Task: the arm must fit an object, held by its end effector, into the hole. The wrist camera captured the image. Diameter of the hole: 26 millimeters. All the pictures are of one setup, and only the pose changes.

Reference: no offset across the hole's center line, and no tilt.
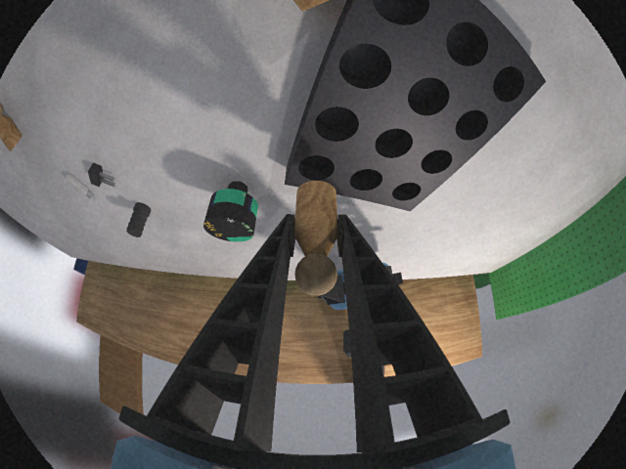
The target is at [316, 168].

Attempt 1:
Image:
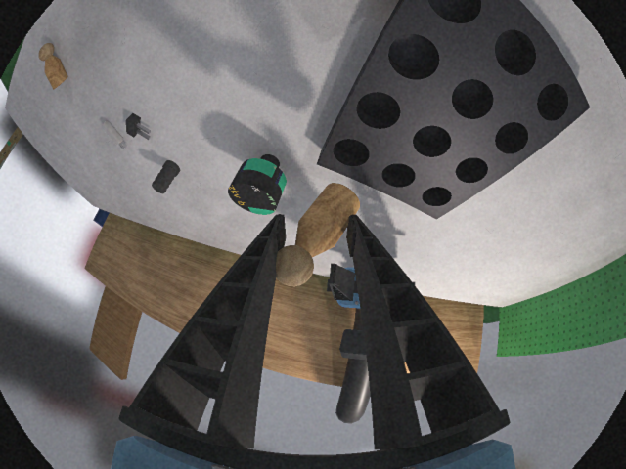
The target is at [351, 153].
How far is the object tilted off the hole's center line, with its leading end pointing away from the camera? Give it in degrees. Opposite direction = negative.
-1
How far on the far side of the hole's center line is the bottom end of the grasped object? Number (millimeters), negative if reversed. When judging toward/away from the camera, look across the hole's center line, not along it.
9.2
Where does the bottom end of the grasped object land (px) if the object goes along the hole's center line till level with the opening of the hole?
[349, 162]

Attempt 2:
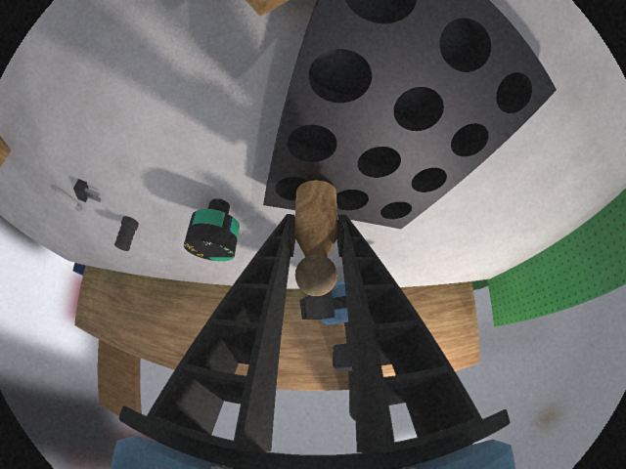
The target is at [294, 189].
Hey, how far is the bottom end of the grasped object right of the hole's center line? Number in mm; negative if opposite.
14.2
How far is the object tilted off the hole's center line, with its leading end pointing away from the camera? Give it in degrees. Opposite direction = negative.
-2
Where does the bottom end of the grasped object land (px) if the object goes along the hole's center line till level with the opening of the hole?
[316, 189]

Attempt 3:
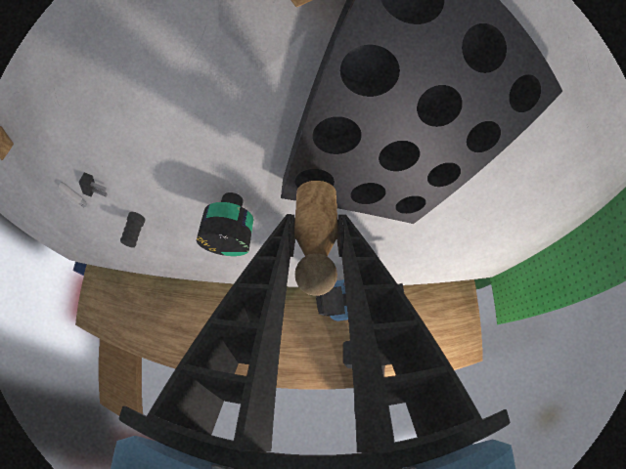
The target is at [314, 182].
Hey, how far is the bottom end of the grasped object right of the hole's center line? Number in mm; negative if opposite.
1.2
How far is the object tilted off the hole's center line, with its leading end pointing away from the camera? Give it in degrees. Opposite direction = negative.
0
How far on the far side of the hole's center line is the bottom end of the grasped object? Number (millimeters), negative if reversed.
3.2
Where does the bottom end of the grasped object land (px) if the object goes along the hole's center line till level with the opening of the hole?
[316, 185]

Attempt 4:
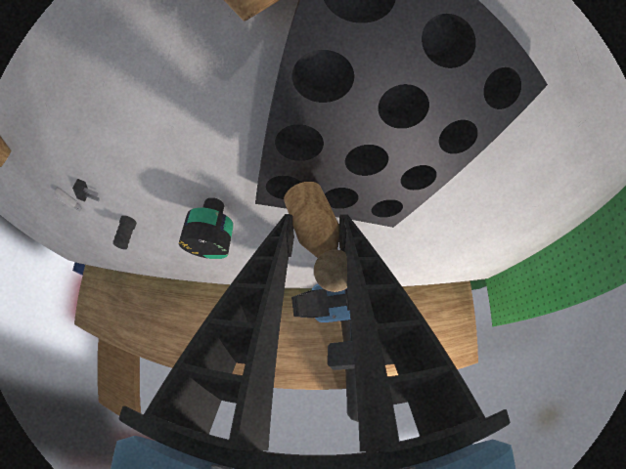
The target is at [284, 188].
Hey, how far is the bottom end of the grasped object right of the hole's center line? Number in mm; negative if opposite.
12.2
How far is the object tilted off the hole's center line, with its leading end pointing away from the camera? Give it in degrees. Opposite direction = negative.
4
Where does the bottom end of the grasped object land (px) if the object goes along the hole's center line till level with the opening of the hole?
[303, 188]

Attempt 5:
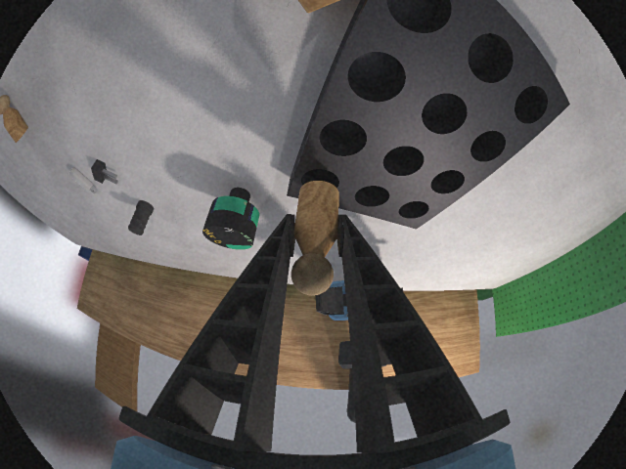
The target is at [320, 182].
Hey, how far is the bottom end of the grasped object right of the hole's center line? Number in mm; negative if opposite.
0.0
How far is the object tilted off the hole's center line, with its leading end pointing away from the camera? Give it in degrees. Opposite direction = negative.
0
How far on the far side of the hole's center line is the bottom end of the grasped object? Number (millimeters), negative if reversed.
0.0
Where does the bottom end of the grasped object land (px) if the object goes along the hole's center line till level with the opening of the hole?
[320, 182]

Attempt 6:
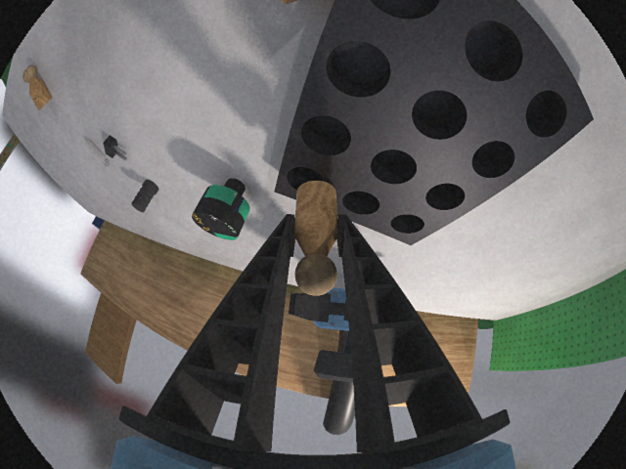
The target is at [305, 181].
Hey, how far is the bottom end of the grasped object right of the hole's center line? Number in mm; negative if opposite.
9.0
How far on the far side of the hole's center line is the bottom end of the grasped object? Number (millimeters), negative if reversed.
3.3
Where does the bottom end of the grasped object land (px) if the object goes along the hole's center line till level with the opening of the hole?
[317, 188]

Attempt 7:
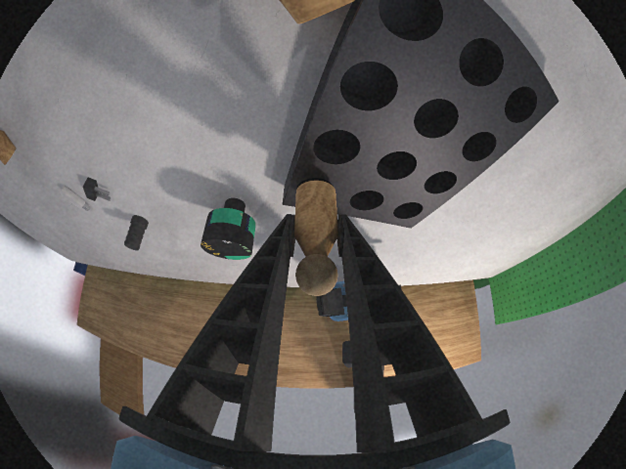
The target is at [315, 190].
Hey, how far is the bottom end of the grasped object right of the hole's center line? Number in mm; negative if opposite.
0.5
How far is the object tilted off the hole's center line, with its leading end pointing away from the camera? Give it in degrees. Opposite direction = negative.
-1
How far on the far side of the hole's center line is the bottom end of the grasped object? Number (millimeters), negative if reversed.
-4.7
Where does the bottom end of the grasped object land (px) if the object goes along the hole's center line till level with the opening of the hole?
[315, 185]
